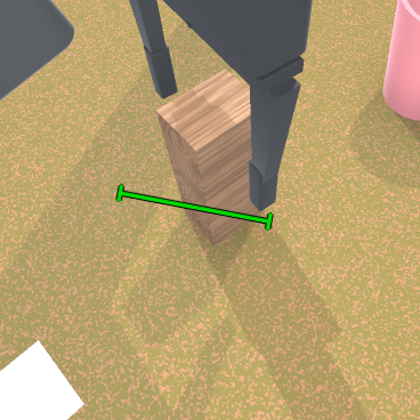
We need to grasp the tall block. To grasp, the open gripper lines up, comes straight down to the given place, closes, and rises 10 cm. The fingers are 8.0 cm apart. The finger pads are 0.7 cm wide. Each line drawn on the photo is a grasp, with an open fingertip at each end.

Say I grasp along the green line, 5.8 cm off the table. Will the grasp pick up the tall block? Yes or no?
No
